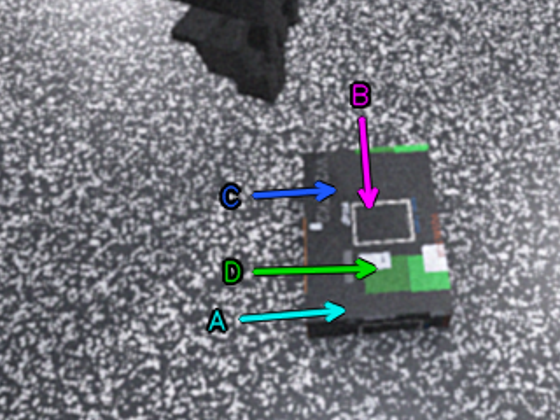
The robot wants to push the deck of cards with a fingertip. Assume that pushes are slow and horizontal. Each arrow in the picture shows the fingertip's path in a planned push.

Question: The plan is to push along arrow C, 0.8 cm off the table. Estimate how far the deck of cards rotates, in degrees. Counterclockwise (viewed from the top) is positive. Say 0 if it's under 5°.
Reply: -22
